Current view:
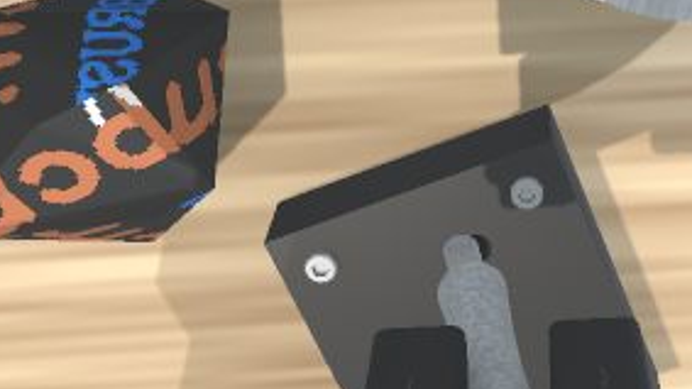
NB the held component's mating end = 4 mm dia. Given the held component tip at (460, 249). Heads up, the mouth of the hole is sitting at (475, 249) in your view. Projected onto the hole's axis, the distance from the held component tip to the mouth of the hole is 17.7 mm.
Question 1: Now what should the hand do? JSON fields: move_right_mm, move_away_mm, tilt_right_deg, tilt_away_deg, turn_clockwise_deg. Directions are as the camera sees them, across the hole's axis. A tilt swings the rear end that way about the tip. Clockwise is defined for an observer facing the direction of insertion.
{"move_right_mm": 1.7, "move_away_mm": 8.8, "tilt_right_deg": -8, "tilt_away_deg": 1, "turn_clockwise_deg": 0}
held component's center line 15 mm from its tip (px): (477, 310)
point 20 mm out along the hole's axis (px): (472, 326)
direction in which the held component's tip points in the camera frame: [-0.20, -0.40, 0.89]
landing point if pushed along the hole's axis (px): (464, 186)
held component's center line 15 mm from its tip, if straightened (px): (457, 313)
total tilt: 7.9°
